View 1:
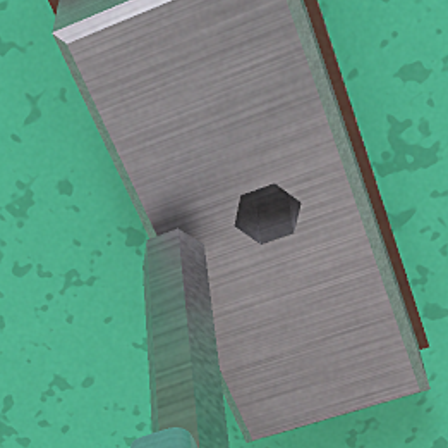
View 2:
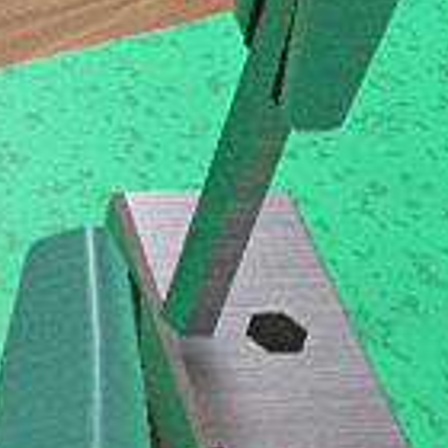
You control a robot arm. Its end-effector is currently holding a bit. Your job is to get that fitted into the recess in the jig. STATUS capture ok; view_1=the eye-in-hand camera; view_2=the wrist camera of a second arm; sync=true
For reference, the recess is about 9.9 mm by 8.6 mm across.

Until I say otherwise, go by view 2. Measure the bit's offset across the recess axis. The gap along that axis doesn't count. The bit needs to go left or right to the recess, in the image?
Right

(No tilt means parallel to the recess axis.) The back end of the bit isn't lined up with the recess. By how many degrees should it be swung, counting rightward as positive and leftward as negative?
-4°

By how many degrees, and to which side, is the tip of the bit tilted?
4° to the left

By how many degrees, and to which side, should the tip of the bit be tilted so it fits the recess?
4° to the right

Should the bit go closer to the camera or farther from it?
Farther

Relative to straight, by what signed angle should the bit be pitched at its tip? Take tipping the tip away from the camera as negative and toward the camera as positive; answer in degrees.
+5°
